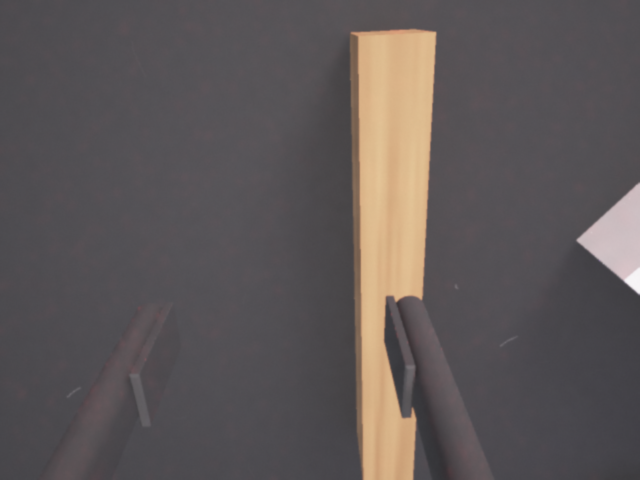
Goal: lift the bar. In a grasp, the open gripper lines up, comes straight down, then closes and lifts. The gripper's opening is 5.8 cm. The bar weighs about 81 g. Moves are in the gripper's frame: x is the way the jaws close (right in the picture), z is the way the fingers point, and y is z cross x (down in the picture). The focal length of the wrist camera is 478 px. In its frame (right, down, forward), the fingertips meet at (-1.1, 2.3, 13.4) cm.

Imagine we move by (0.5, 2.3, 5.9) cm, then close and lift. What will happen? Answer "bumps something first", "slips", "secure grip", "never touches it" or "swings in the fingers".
bumps something first

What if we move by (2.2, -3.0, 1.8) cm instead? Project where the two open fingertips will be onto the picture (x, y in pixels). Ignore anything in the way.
(254, 200) and (455, 195)
